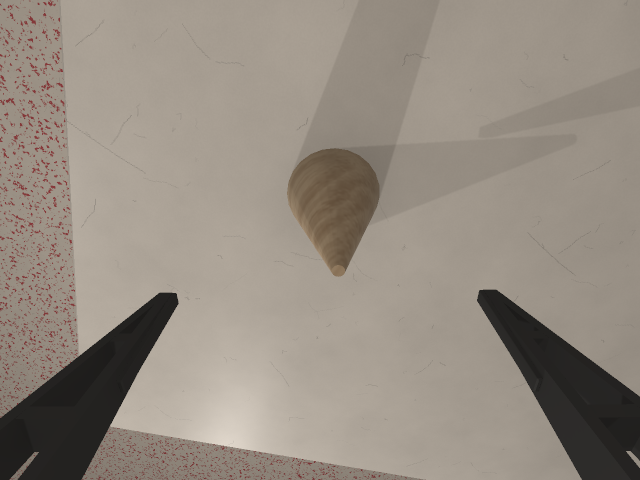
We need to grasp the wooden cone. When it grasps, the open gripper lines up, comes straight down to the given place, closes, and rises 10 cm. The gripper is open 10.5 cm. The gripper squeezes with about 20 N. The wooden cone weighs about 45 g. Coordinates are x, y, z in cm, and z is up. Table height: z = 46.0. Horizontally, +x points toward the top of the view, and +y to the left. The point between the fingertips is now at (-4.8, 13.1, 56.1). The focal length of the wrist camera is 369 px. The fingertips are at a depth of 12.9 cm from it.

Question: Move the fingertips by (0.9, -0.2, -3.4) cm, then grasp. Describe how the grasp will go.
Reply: A finger catches its edge, and pushes it aside.
